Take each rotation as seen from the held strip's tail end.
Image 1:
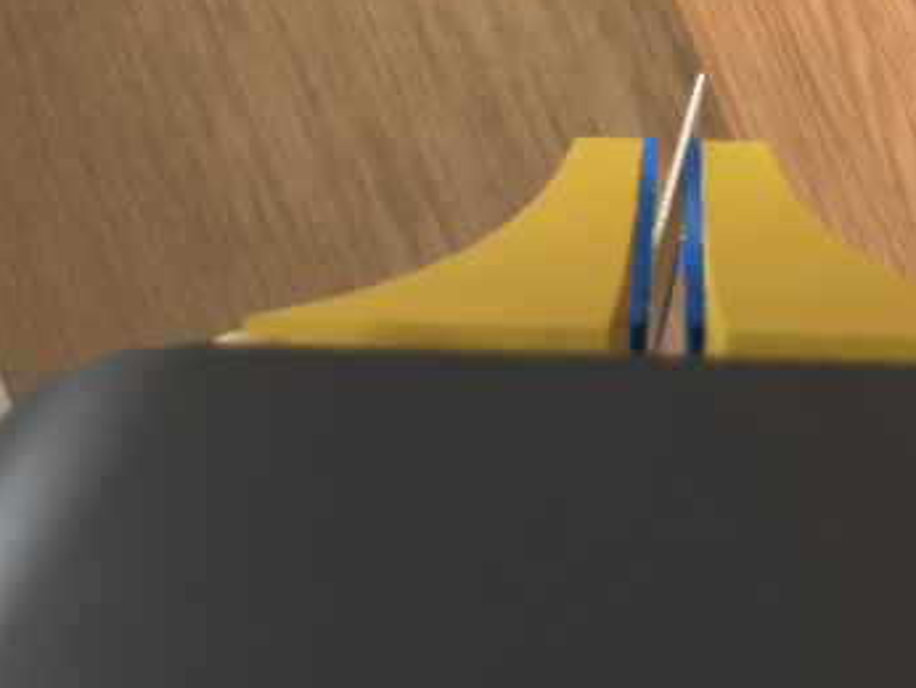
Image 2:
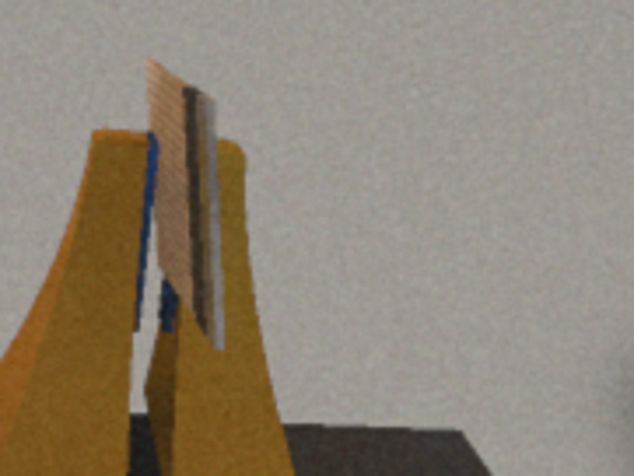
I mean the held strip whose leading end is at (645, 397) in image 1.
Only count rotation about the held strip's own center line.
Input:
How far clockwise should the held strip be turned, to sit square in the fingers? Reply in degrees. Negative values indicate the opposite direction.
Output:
-9
